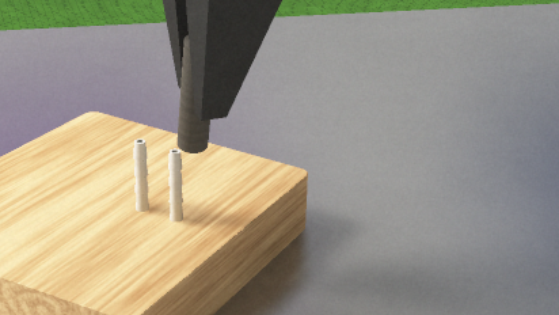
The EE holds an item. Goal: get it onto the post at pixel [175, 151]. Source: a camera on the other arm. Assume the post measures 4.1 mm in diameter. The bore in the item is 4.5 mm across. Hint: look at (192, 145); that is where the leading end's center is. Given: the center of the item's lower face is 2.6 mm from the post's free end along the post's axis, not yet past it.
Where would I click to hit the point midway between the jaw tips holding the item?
(201, 105)
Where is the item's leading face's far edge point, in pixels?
(192, 136)
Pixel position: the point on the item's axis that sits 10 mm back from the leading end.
(194, 116)
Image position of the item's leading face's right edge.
(207, 145)
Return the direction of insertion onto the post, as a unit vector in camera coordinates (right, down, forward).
[-0.10, 0.88, 0.46]
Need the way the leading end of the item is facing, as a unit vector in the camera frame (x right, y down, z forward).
[-0.21, 0.78, 0.59]
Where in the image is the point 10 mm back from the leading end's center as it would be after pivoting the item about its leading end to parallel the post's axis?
(192, 113)
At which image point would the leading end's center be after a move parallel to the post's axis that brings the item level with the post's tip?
(192, 153)
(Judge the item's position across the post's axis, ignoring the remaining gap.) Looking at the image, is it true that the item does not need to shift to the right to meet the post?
Yes
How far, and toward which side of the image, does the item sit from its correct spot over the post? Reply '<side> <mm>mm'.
right 5mm
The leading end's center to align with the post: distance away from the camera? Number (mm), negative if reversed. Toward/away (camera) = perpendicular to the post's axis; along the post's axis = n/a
+1
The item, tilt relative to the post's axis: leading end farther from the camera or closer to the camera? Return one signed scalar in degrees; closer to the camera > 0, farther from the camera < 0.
-10
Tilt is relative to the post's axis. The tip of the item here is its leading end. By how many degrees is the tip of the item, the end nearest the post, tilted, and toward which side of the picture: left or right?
4° to the left
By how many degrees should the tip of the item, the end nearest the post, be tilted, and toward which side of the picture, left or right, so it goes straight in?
4° to the right
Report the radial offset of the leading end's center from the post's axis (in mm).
5 mm
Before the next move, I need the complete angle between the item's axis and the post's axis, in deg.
11°
